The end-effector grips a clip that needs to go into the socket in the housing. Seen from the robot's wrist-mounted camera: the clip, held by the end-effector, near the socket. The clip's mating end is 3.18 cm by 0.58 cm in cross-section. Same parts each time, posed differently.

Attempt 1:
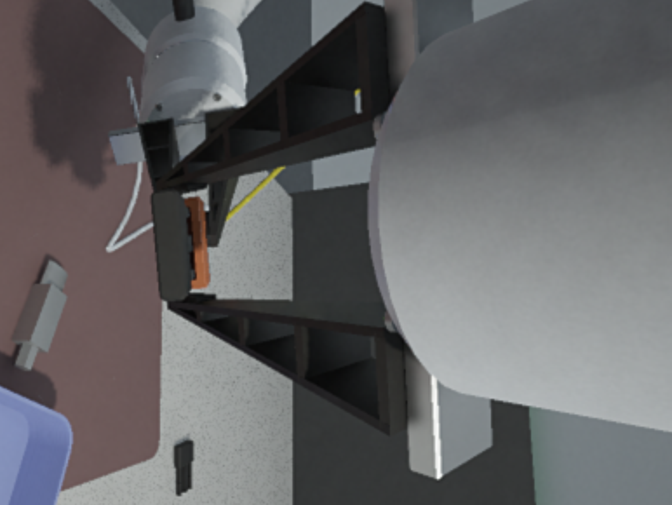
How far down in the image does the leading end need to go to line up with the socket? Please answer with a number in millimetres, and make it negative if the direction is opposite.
0.0
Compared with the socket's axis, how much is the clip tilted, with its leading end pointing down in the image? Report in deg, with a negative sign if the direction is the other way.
0
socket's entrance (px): [186, 243]

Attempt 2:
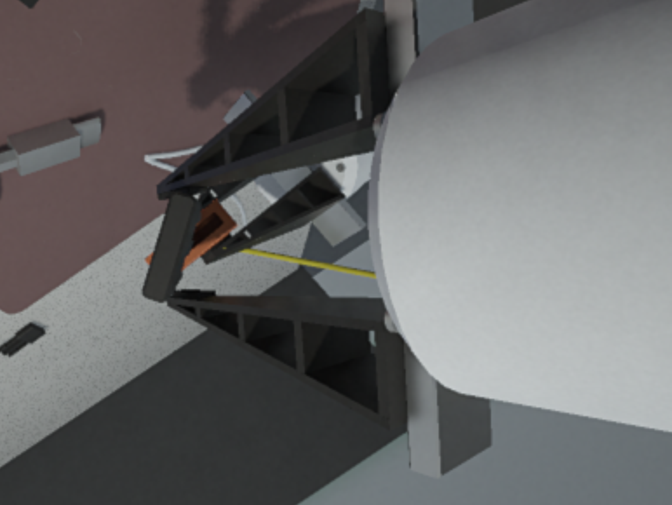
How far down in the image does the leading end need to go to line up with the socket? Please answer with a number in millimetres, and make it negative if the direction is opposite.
-1.5
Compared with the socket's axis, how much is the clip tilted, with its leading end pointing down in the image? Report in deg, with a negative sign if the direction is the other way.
0
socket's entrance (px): [189, 242]

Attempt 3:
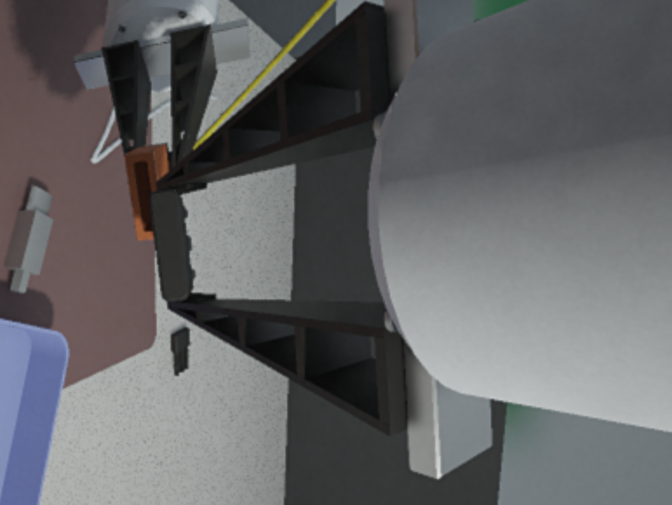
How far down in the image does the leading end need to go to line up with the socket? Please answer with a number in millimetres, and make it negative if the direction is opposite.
-15.1
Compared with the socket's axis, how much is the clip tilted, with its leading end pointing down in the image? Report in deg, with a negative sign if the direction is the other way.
16
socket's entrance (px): [145, 197]

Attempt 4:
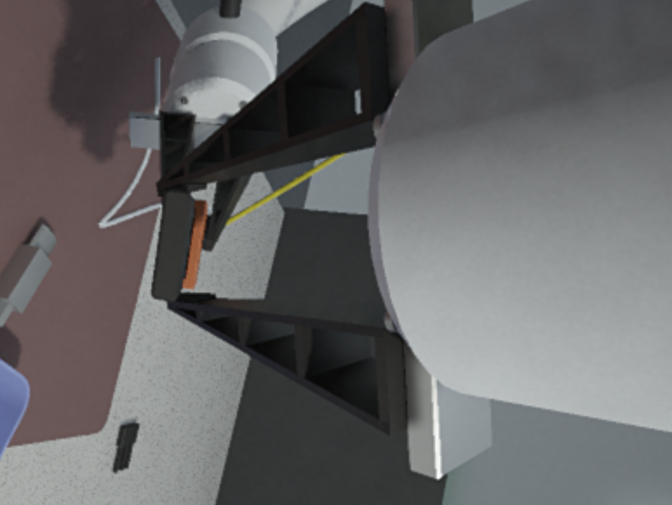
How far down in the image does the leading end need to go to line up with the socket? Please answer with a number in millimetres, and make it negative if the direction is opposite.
0.0
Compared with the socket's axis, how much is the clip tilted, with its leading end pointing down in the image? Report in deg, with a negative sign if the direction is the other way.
0
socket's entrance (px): [183, 243]

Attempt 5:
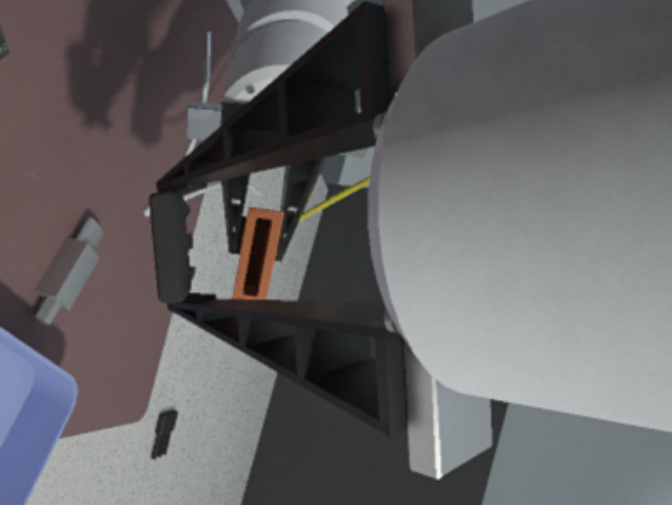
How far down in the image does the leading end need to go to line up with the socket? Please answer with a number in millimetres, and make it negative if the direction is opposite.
6.5
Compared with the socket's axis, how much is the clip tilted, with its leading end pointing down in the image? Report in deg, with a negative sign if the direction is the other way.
2
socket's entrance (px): [257, 257]

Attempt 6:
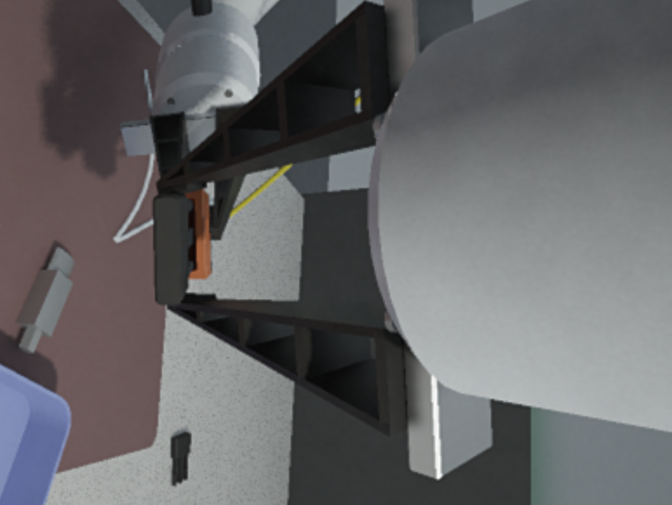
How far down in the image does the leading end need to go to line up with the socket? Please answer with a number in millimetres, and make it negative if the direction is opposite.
-0.3
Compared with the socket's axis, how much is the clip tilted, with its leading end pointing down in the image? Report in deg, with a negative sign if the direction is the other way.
-6
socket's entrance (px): [188, 235]

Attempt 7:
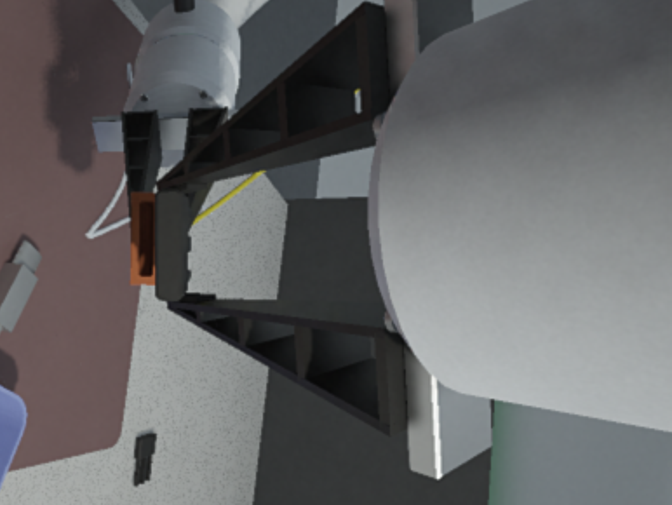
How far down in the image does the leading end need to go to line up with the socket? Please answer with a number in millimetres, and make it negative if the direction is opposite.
-2.0
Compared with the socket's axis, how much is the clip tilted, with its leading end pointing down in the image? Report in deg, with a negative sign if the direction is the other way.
0
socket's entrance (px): [146, 239]

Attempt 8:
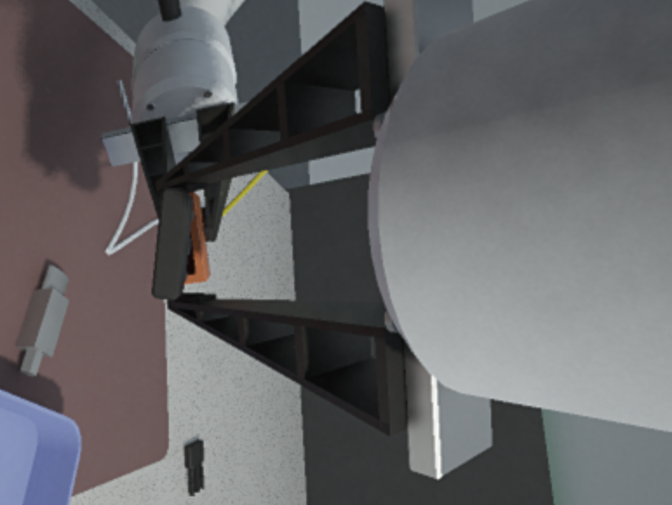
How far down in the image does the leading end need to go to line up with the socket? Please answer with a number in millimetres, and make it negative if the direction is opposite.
-3.1
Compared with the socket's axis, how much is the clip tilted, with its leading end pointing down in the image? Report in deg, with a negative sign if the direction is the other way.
1
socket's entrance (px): [184, 238]
